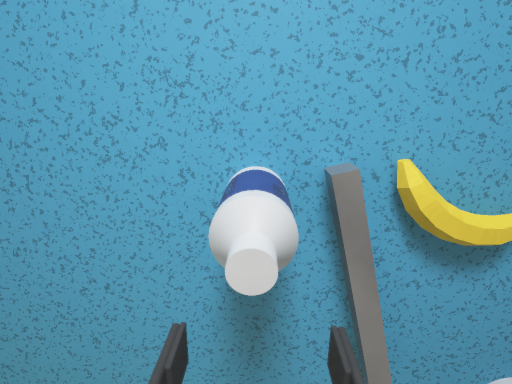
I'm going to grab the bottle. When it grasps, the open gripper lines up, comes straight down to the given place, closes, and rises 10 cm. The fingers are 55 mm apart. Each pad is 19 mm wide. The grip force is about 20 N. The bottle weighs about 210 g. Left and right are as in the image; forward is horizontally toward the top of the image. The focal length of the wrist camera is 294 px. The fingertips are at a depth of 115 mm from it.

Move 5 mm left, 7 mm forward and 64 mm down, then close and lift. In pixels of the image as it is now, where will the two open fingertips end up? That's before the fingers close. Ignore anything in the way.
(204, 248) and (297, 249)

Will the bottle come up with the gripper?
Yes.
